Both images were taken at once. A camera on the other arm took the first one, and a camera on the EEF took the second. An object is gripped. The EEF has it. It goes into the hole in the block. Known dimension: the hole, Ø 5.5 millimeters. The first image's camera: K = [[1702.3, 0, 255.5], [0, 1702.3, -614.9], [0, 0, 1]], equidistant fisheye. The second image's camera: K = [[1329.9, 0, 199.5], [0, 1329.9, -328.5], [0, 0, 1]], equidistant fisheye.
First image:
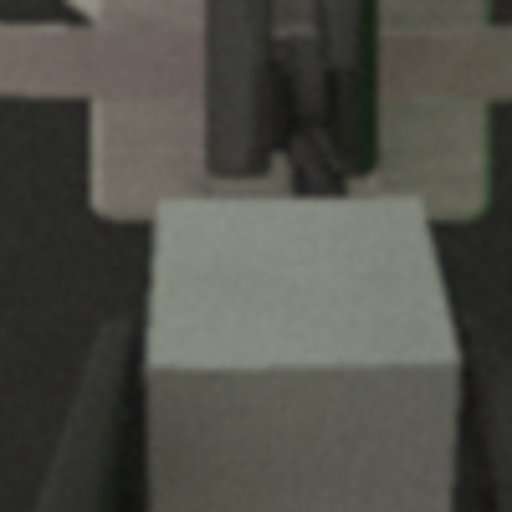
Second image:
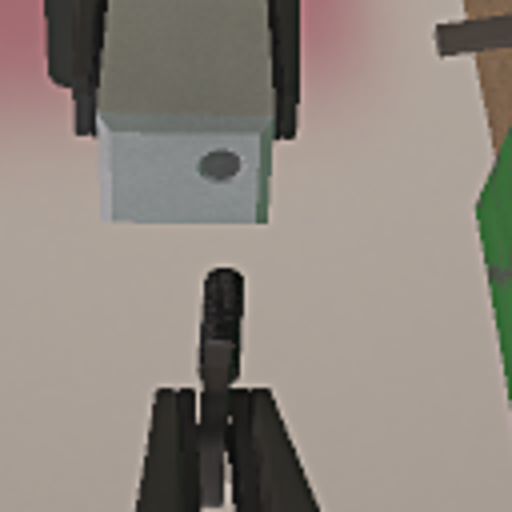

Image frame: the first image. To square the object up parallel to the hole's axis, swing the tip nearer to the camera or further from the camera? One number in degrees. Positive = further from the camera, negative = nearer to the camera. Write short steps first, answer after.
Tip at [328, 207]
30 mm back along its center line: [299, 92]
If it were straight, that would be at [313, 95]
The difference has a component of 5.6 px nearer to the camera
At about 7.26 px/mm, that's 5.6 / 7.26 = 0.8 mm
Its tail end leans asin(0.8 / 30) = 2° that way, so its tip points further from the camera
=> -2
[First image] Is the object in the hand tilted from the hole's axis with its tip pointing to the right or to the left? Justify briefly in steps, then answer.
Tip at [328, 207]
30 mm back along its center line: [299, 92]
If it were straight, that would be at [313, 95]
The difference has a component of 14.1 px to the left
At about 8.21 px/mm, that's 14.1 / 8.21 = 1.7 mm
Its tail end leans asin(1.7 / 30) = 3° that way, so its tip points to the right
=> Right
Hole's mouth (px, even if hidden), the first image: [340, 307]
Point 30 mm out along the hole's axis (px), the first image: [322, 171]
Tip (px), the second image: [224, 279]
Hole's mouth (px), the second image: [221, 167]
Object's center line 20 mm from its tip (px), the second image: [216, 406]
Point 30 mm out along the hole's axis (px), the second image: [224, 333]
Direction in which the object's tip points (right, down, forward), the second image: [0.06, -0.38, 0.92]
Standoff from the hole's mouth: 21.0 mm
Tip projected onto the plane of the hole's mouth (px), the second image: [222, 166]
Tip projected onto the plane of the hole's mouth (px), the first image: [341, 307]
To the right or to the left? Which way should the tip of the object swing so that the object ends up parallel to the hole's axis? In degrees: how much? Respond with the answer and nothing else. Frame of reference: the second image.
3° left
